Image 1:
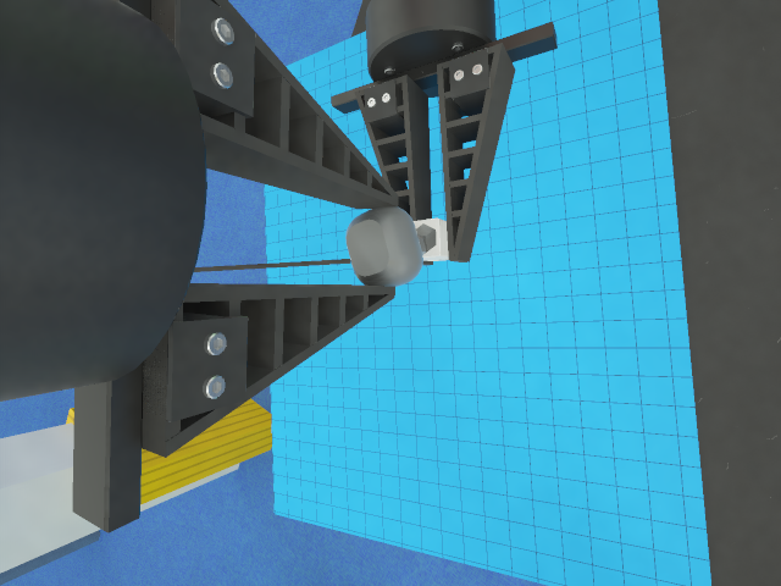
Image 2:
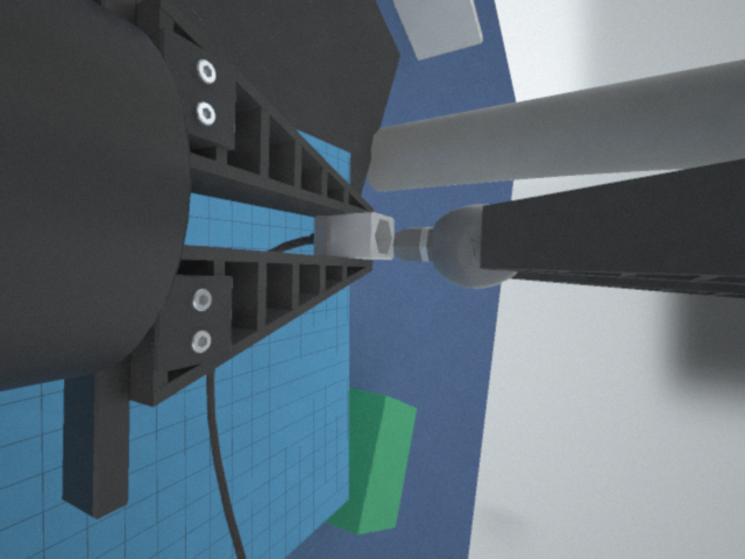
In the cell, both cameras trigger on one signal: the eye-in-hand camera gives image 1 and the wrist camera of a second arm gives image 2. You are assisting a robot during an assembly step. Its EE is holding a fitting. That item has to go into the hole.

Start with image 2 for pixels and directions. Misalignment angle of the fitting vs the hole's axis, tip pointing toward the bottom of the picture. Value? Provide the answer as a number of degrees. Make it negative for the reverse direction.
-2
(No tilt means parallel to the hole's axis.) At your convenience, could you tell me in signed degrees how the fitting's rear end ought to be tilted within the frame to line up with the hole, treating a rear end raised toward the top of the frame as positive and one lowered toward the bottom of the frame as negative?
+2°
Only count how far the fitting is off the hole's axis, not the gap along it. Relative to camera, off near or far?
Far
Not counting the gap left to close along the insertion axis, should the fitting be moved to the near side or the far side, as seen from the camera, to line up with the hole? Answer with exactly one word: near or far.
near
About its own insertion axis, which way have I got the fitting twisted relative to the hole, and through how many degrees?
Counterclockwise, through 12 degrees.
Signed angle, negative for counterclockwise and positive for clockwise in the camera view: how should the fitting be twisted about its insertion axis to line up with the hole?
12°
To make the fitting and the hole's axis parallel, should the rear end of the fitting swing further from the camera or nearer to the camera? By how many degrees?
4° nearer
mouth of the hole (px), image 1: (423, 238)
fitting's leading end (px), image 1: (417, 248)
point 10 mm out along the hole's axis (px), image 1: (413, 236)
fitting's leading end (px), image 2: (397, 243)
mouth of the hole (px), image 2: (383, 236)
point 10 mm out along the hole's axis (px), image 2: (411, 236)
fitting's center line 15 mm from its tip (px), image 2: (440, 244)
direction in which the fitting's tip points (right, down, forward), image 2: [-0.91, -0.04, 0.41]
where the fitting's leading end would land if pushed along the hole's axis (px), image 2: (389, 243)
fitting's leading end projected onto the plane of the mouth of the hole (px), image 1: (420, 248)
